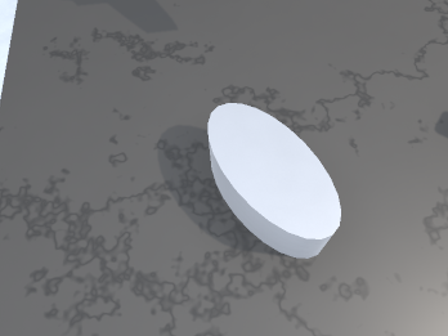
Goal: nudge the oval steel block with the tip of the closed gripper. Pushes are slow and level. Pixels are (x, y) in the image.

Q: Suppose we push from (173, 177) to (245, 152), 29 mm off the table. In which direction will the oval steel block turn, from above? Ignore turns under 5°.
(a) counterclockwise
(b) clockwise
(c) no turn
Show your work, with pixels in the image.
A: In the image, it goes mostly right.
The center of mass is at (268, 180). Projected to the push's height, it's at (269, 172).
The push's line passes above the center of mass.
Pushing right, above the center of mass, turns it clockwise.
Answer: b
